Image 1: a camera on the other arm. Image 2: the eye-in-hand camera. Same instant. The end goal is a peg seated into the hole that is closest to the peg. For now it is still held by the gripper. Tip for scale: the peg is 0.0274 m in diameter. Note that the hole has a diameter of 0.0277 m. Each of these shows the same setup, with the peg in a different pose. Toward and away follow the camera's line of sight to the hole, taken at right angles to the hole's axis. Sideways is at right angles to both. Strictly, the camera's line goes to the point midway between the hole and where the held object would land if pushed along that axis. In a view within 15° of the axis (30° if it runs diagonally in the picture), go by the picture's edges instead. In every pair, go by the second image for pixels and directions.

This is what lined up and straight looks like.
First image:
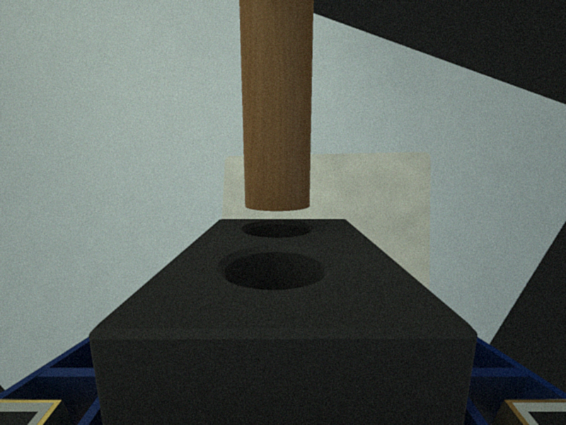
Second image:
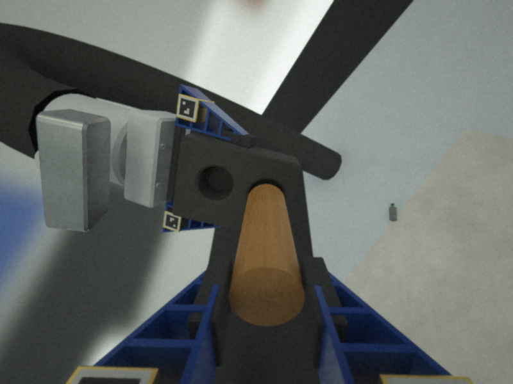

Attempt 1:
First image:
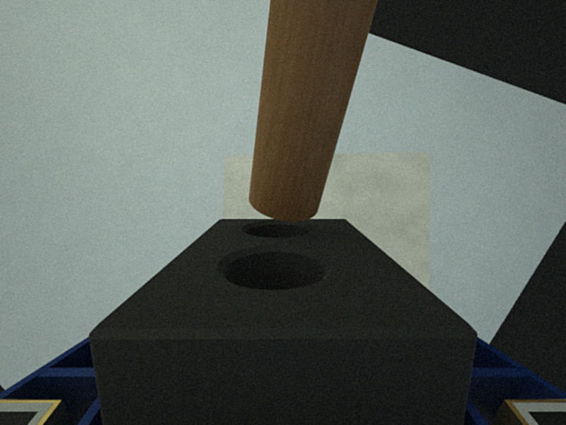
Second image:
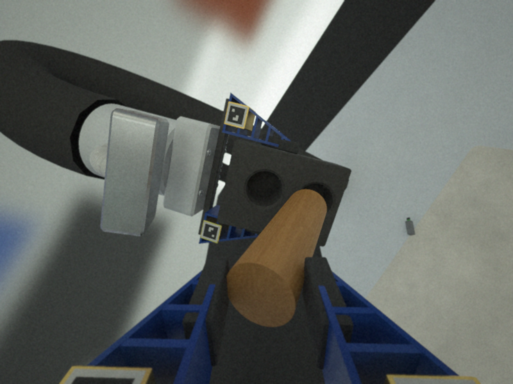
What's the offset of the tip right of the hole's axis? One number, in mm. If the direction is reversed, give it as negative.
-9.2

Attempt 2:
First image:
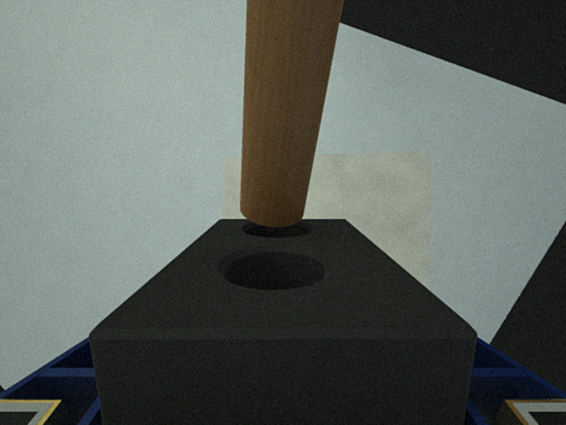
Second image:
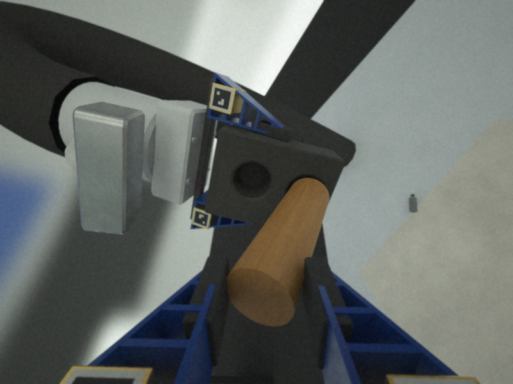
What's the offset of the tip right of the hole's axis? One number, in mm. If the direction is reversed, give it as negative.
1.7
